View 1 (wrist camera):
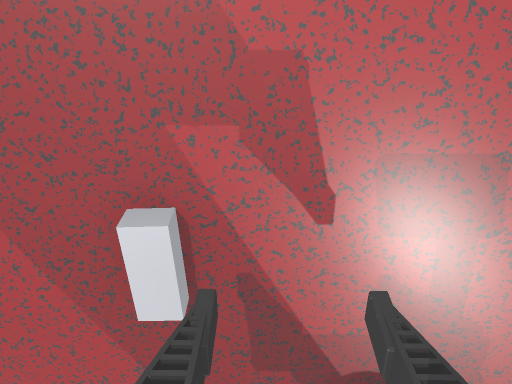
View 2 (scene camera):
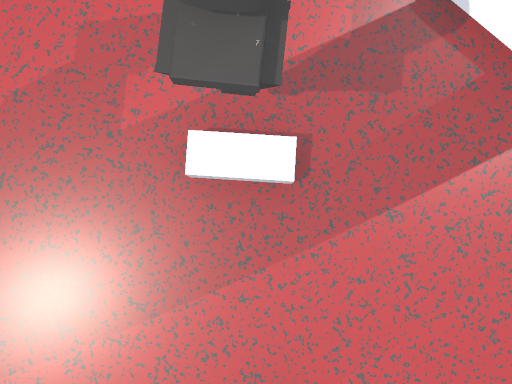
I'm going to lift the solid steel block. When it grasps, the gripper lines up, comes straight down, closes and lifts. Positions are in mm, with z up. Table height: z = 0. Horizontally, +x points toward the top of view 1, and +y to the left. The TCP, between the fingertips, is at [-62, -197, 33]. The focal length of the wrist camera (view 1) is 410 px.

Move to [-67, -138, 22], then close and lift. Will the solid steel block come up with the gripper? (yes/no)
no

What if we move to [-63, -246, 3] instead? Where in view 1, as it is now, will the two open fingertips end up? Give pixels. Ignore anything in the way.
[334, 258] and [462, 260]

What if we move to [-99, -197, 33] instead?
[221, 369] and [355, 371]

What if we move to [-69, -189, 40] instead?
[194, 330] and [345, 332]
